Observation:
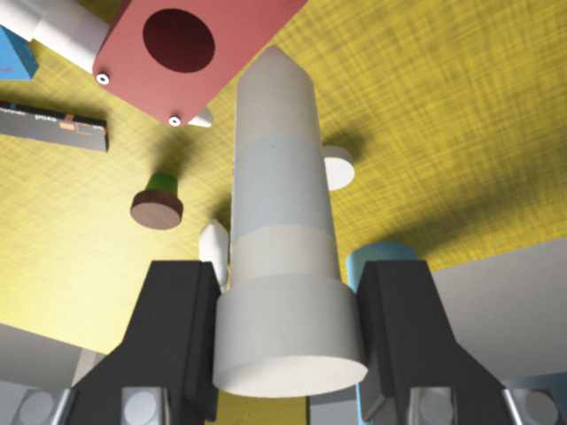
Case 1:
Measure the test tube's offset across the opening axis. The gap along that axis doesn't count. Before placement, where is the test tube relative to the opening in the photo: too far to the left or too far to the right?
It's too far to the right.
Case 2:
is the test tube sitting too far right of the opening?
yes
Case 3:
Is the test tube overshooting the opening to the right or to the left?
right
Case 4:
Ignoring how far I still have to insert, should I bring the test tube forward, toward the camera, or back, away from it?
I should bring it back.
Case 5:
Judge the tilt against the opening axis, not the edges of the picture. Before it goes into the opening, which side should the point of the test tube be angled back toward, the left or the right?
It should be angled back toward the right.
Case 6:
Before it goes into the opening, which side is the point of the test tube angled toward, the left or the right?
It's angled toward the left.
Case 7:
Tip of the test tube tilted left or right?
Left
